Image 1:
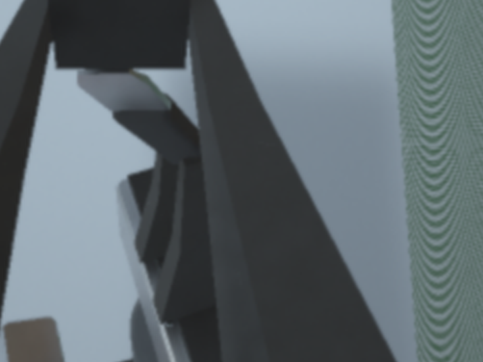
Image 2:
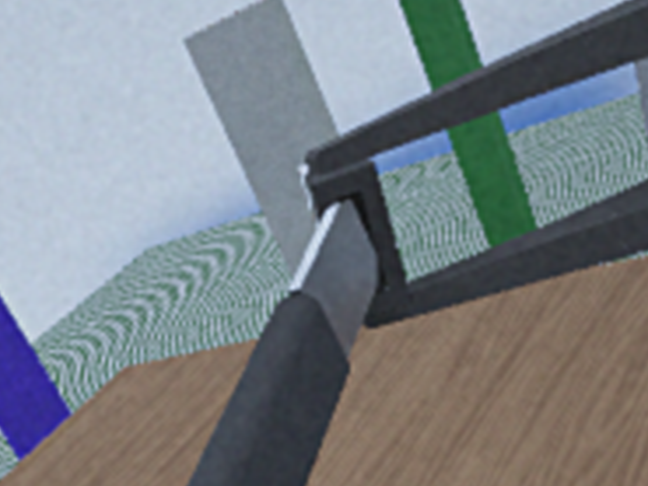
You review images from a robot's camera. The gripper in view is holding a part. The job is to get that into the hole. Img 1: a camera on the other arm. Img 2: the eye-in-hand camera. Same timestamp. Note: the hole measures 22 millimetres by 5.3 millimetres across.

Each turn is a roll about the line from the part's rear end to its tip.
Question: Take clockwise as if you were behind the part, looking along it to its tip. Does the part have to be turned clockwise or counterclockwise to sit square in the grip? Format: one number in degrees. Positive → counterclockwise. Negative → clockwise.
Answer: -28.3
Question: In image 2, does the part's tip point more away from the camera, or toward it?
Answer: Away
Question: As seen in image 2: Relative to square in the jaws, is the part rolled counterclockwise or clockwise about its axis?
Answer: Counterclockwise
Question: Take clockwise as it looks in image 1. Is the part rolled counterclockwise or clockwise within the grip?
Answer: Clockwise
